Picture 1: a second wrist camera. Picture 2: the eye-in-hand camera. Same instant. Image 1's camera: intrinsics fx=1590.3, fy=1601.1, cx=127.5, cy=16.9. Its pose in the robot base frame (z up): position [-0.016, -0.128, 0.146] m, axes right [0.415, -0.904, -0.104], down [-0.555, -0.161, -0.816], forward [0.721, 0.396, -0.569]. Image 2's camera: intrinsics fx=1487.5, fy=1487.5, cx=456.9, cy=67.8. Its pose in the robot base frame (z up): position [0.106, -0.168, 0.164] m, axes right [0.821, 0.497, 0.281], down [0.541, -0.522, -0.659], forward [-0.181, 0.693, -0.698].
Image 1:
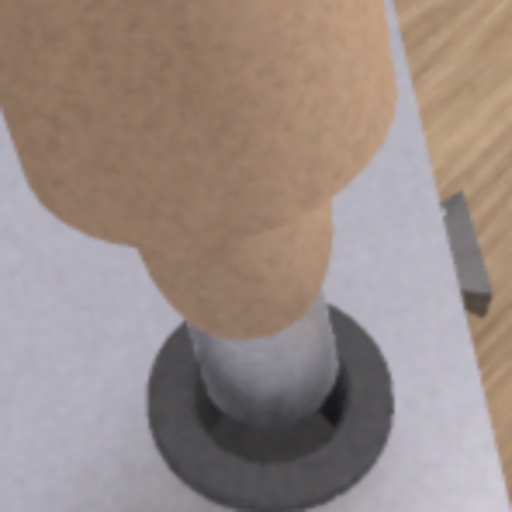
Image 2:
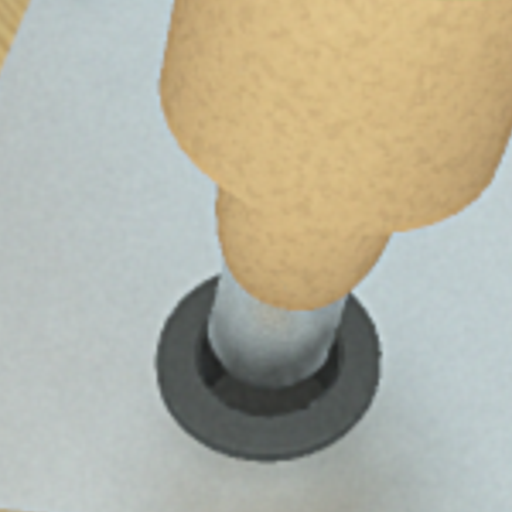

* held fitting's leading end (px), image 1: (275, 387)
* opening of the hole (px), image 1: (268, 390)
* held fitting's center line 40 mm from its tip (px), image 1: (192, 60)
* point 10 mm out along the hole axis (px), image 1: (264, 329)
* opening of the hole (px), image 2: (270, 351)
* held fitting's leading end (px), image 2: (265, 350)
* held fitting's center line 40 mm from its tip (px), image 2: (347, 61)
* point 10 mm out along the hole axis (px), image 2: (272, 295)
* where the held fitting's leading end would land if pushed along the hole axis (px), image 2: (264, 356)
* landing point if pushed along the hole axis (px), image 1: (275, 393)
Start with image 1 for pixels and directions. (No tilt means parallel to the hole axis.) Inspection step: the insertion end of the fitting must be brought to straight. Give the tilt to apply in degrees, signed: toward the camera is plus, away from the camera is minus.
-8°
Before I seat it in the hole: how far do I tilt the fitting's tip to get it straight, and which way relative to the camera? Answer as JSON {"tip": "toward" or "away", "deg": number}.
{"tip": "away", "deg": 8}
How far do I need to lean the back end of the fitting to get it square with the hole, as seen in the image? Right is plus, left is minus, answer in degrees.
7°
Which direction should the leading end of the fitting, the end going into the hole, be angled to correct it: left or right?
left
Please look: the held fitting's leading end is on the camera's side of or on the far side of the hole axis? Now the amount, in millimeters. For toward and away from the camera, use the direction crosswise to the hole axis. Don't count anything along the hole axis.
0 mm
